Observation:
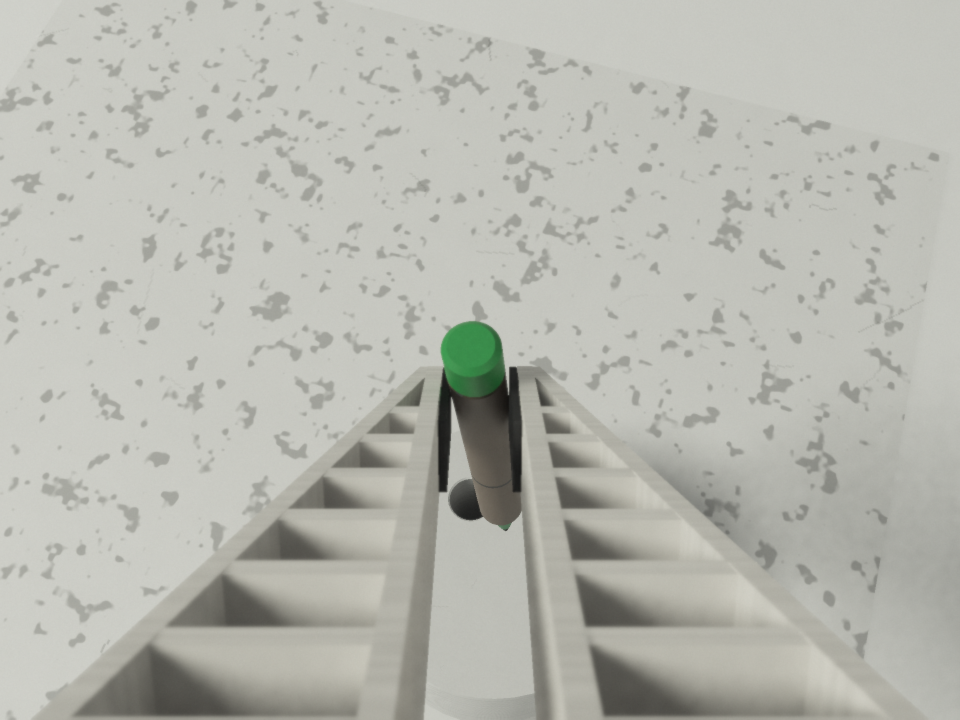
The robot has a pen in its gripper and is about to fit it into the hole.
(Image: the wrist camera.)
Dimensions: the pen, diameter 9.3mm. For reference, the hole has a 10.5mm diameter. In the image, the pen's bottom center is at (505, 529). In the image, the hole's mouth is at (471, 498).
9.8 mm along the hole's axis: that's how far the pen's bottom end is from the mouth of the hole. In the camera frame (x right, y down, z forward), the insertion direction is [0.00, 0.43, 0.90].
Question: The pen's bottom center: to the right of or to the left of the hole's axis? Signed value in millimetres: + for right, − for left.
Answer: 8.3
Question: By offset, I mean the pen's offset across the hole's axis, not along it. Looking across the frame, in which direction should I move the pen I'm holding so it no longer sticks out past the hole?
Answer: To the left.
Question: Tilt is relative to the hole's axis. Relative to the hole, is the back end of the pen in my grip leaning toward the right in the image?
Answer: No
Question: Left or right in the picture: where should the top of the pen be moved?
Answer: Right
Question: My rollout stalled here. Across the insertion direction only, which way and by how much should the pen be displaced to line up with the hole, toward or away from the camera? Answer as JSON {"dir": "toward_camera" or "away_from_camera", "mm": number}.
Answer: {"dir": "away_from_camera", "mm": 10.2}
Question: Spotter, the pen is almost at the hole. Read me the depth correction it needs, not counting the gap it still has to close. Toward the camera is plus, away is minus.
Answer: -10.2 mm
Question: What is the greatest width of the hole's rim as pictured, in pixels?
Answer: 43
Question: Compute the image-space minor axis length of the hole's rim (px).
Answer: 41
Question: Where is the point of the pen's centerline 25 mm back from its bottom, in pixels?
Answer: (499, 495)
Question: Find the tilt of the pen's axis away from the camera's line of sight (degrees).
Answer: 17
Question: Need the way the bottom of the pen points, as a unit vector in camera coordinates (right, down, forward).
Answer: [0.08, 0.43, 0.90]
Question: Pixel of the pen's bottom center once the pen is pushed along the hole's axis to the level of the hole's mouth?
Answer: (504, 541)
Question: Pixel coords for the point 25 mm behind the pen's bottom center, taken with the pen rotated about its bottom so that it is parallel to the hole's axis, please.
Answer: (508, 495)
